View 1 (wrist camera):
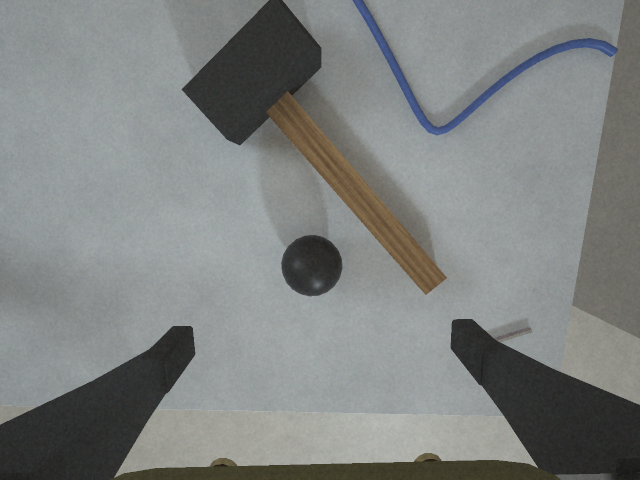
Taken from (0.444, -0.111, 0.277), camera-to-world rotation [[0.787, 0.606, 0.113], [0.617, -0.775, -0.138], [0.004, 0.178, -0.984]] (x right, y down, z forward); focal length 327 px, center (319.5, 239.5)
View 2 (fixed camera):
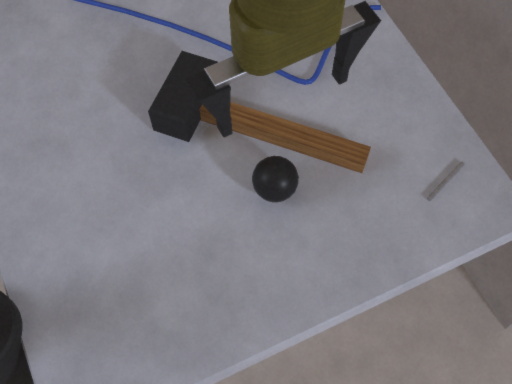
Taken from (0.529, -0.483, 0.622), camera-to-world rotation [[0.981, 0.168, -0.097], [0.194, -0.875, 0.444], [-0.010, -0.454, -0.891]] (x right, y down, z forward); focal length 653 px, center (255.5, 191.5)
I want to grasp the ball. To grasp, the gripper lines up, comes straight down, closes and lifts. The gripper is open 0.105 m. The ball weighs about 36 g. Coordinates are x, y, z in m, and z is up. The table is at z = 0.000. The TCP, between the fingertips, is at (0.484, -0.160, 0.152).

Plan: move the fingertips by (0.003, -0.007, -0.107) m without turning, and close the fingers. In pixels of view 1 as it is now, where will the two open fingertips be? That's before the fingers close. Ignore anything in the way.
(246, 279) and (388, 276)

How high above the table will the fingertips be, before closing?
0.045 m

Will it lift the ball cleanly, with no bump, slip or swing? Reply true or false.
false

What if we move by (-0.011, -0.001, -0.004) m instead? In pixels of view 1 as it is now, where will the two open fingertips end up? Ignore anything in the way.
(174, 323) and (426, 317)

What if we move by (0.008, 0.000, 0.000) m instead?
(211, 352) and (465, 346)

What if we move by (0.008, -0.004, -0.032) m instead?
(226, 325) and (432, 320)

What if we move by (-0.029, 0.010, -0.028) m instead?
(178, 263) and (397, 258)

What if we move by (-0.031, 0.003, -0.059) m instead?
(191, 256) and (374, 252)

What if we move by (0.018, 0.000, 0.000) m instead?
(230, 365) and (482, 359)

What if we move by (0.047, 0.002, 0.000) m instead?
(289, 401) and (536, 395)
